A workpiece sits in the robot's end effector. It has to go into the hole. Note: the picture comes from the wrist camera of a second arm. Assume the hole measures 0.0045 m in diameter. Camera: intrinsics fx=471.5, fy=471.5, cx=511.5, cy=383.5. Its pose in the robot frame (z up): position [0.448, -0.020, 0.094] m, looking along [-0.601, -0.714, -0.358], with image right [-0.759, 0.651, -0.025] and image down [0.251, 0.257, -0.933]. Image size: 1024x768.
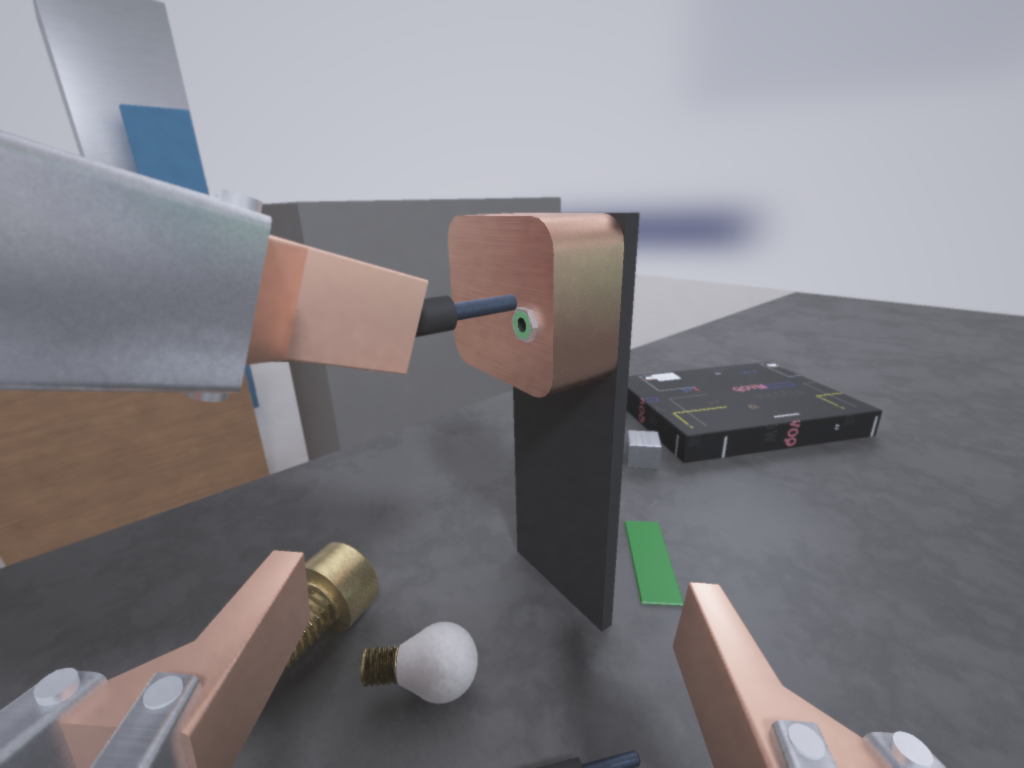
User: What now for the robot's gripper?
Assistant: Move the workpiece 6 mm toward the bottom of the picture and 18 mm to the far side. Then push it straight in.
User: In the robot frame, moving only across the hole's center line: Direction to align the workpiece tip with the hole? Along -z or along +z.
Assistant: -z
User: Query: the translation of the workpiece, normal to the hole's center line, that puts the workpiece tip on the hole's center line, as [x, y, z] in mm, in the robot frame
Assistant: [-1.5, -15.4, -10.8]
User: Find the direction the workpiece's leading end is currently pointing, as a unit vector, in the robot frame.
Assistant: [-1.00, 0.08, 0.00]
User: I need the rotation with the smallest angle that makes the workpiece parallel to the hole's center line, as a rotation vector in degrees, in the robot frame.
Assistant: [0, 0, -1]
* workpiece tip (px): [514, 302]
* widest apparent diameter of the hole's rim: 15 px
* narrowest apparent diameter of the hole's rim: 9 px
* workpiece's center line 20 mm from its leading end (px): [440, 314]
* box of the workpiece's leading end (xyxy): [510, 296, 517, 307]
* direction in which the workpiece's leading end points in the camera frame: [0.81, -0.23, 0.54]
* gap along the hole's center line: 13 mm
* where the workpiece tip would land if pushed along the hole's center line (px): [556, 295]
